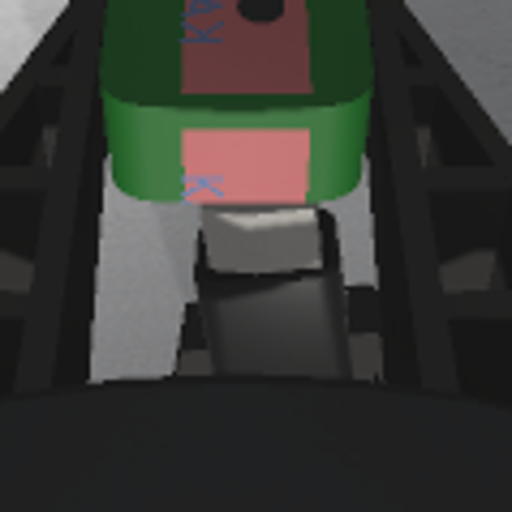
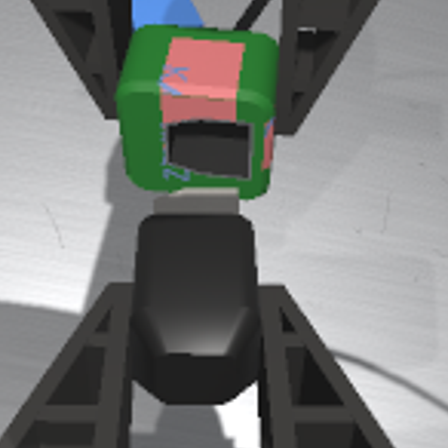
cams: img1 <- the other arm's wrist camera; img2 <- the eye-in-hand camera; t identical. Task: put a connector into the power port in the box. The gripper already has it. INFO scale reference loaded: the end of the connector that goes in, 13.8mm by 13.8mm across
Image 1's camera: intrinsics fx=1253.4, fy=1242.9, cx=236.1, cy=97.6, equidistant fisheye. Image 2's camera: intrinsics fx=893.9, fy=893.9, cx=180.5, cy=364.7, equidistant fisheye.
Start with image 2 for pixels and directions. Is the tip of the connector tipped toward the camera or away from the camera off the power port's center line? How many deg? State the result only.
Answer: Away, 20.2 degrees
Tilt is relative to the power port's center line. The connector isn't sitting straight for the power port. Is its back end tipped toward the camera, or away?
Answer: Toward
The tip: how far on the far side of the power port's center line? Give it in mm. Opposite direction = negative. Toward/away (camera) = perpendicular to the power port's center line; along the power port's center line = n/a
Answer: +2
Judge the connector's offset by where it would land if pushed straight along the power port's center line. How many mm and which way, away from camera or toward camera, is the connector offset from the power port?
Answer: 2 mm away from the camera.
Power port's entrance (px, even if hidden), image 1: (259, 111)
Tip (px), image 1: (256, 183)
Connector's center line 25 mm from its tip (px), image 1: (281, 340)
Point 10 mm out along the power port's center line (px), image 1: (257, 168)
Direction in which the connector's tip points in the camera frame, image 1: [-0.14, -0.88, -0.45]
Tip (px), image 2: (195, 221)
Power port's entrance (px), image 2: (208, 148)
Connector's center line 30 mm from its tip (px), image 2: (195, 341)
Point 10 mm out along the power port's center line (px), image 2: (200, 191)
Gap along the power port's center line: 15 mm
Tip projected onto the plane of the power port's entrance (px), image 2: (207, 154)
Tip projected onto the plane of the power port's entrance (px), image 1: (257, 99)
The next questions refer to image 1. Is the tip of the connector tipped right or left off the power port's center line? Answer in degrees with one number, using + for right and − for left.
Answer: -8.6
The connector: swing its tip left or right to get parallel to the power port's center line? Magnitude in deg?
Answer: Right, 8.6 degrees
